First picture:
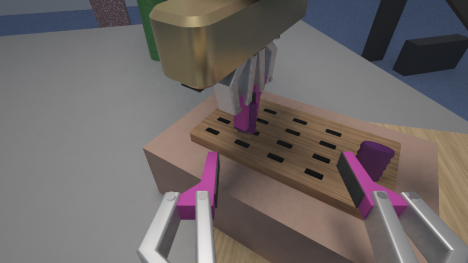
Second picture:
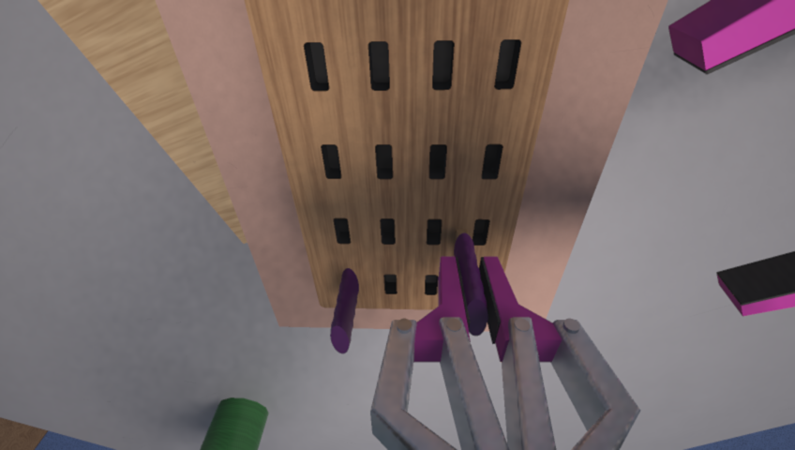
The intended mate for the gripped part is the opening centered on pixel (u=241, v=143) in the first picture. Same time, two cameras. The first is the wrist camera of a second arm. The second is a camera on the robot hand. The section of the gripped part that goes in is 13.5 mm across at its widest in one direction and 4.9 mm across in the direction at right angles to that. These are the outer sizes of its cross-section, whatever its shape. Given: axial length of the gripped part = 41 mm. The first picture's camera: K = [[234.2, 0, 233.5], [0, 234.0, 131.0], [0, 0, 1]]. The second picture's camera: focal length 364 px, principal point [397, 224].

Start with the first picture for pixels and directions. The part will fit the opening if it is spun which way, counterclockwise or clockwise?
clockwise
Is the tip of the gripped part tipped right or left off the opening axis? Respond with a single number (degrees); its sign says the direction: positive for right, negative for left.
0.9
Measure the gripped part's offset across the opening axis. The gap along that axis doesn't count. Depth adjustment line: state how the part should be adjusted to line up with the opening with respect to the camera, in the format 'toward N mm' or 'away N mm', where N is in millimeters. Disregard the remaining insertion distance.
toward 8.1 mm
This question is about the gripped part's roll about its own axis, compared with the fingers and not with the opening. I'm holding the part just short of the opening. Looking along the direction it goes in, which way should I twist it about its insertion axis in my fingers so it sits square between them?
Clockwise
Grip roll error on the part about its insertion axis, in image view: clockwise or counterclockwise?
counterclockwise
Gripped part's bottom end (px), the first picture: [244, 135]
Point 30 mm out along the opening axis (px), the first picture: [242, 118]
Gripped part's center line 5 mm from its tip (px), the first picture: [244, 131]
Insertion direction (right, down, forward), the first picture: [0.01, 0.76, 0.65]
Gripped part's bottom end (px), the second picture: [461, 240]
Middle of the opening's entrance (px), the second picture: [480, 232]
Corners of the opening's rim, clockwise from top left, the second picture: [475, 219], [490, 219], [485, 245], [471, 245]
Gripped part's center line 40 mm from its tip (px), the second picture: [475, 317]
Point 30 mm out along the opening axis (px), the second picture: [491, 285]
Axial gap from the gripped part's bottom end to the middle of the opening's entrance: 2.8 mm
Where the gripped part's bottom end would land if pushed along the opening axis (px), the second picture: [461, 235]
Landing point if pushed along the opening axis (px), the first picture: [244, 137]
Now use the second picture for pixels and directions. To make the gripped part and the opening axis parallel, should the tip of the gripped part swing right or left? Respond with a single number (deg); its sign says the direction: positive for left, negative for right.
-1.5
